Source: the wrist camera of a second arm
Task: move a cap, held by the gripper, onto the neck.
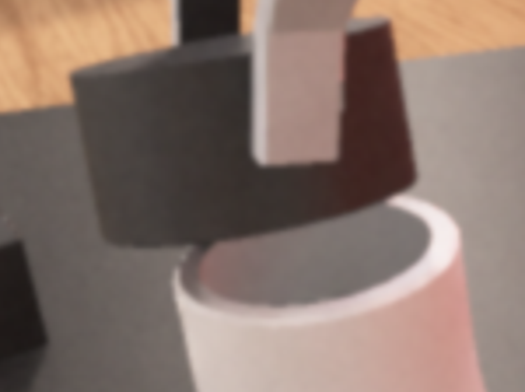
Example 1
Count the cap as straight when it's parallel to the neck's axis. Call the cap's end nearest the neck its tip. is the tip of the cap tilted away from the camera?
no
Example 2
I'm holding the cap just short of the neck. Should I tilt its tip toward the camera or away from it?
Away from the camera.
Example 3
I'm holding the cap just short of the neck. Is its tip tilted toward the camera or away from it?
Toward the camera.
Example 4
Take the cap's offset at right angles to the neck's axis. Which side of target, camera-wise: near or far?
Far.
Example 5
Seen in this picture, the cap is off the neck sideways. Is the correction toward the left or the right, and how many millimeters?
Toward the right, 6.5 mm
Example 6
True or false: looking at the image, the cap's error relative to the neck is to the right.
False
